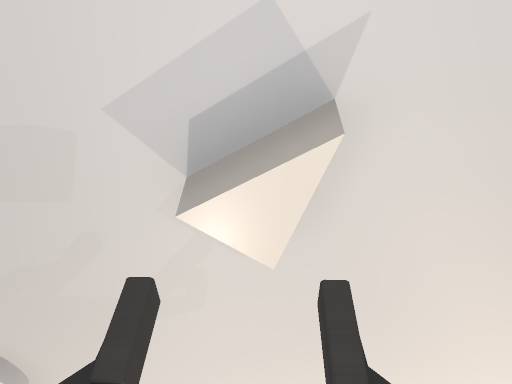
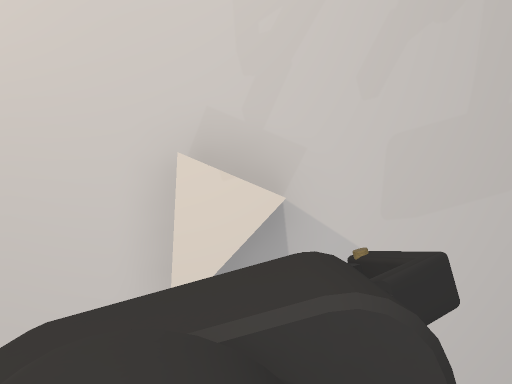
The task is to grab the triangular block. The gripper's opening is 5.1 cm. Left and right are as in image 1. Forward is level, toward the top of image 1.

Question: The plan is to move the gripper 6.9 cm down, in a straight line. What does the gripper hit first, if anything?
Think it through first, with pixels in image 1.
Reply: Path of the gripper's tip: (237, 291) to (248, 166)
Height above the table: 9.6 cm to 2.6 cm
After 6.3 cm, a finger hits the triangular block at (324, 172).
Answer: The triangular block
